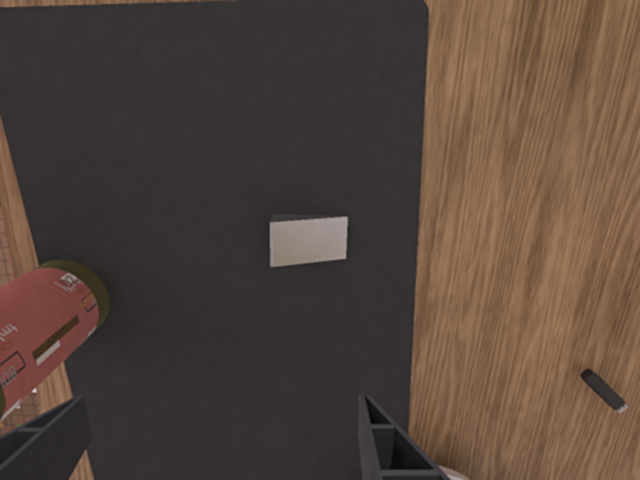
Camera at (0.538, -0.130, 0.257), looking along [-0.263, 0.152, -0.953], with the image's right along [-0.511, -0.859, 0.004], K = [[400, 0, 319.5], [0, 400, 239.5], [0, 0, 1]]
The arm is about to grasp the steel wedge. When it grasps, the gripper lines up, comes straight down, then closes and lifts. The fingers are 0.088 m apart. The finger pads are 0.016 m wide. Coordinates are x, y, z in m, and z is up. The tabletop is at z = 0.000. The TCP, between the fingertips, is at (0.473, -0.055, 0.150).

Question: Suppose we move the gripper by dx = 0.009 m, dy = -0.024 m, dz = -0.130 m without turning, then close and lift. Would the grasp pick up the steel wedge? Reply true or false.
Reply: false

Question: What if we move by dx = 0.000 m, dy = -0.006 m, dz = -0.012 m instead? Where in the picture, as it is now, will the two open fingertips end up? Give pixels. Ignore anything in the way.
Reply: (120, 384) and (370, 382)

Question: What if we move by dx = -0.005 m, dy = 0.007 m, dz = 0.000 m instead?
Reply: (80, 437) and (346, 434)

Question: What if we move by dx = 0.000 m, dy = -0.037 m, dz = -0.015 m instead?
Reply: (193, 341) and (446, 339)

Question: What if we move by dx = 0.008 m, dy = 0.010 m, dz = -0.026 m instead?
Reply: (92, 364) and (319, 362)

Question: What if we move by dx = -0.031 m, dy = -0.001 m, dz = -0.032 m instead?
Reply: (180, 412) and (389, 411)

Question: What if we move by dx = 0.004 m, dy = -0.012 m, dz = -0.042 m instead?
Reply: (158, 326) and (369, 325)

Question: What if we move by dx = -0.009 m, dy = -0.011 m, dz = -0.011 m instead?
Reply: (146, 398) and (395, 396)
